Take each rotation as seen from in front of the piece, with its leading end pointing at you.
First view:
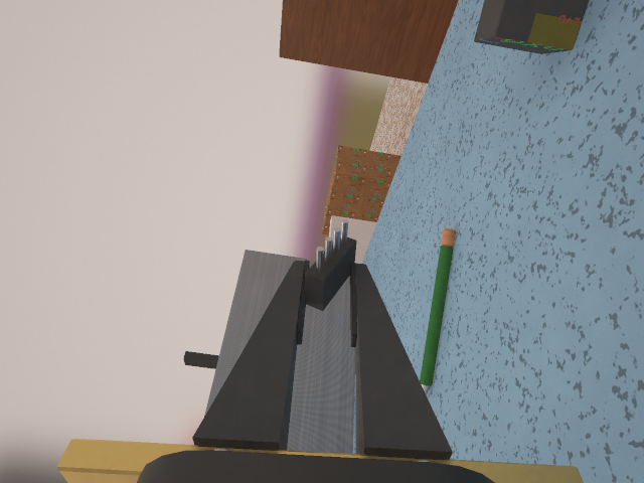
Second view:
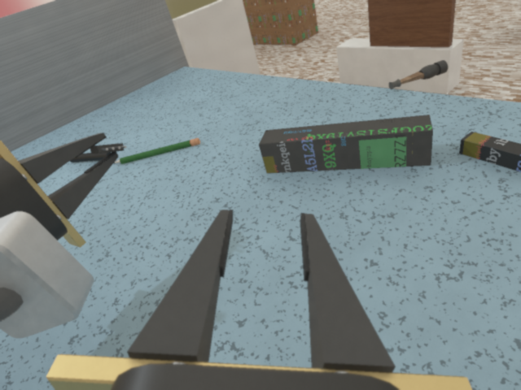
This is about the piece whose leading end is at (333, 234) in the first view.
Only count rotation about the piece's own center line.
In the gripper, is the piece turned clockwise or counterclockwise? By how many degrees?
Clockwise, 26°
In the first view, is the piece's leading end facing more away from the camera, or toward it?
Toward
